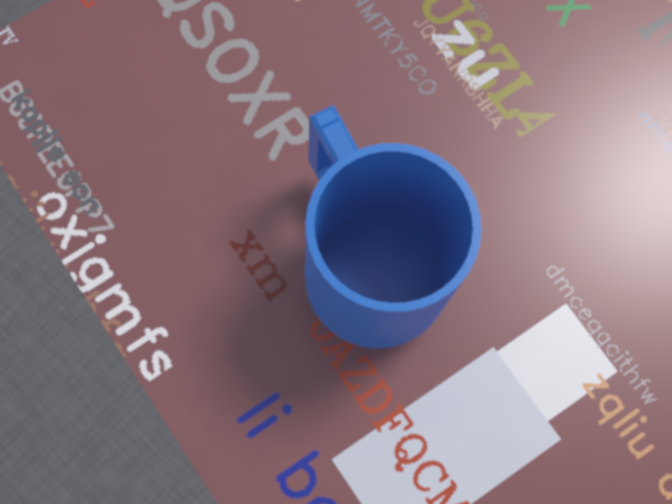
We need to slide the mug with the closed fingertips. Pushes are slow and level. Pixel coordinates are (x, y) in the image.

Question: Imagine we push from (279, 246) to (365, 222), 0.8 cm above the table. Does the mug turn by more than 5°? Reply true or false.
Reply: true
